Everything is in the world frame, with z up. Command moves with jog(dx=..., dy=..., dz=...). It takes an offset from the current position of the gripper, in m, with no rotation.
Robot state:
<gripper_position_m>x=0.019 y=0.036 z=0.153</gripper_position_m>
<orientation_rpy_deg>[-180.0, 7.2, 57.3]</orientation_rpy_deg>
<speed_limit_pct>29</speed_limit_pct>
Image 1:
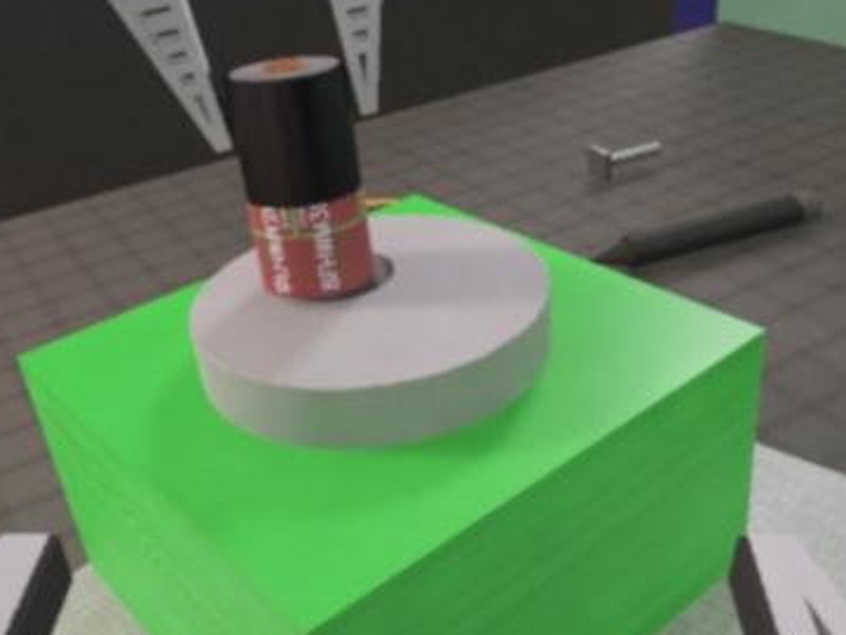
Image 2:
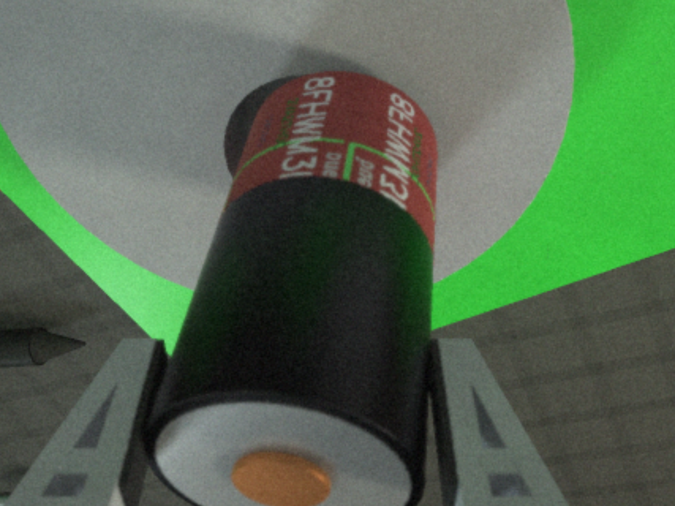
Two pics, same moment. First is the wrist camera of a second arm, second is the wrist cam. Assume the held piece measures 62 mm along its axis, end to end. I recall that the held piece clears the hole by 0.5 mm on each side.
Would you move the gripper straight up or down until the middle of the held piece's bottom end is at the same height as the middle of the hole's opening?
jog(dx=0.000, dy=0.000, dz=-0.002)
